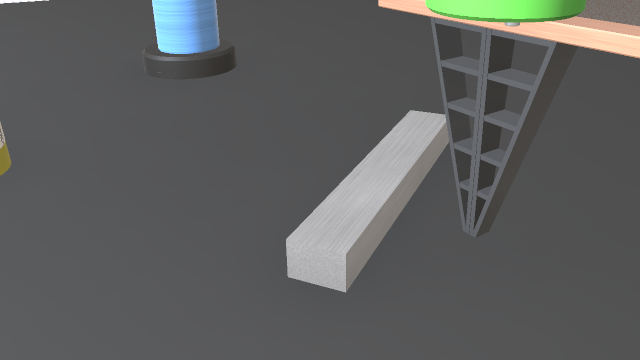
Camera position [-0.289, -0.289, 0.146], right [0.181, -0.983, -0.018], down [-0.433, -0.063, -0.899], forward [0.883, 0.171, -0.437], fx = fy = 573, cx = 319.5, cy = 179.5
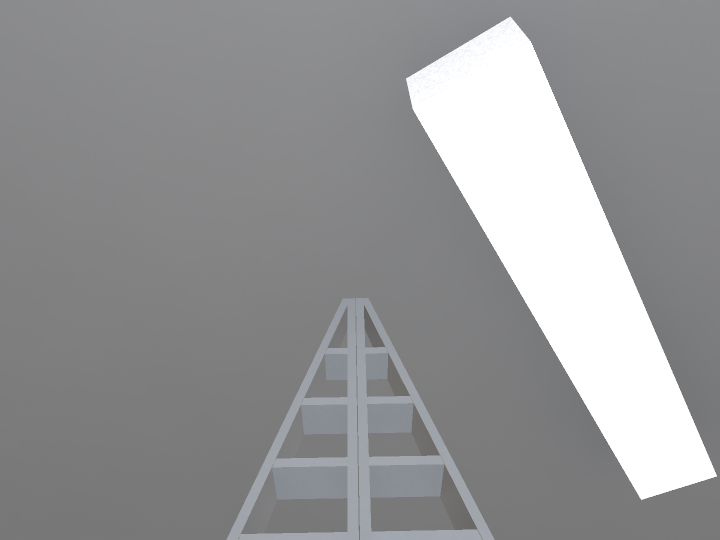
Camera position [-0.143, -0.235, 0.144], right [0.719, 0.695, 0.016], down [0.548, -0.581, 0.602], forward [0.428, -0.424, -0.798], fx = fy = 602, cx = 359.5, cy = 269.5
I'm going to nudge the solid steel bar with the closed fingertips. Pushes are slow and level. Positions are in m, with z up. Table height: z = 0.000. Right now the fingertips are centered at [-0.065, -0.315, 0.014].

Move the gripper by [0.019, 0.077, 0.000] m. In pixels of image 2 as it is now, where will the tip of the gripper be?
[630, 176]

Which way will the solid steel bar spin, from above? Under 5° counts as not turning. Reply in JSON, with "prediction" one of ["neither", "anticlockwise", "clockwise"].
{"prediction": "clockwise"}

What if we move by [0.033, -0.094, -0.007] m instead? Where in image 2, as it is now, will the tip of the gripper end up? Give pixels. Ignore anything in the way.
[248, 477]
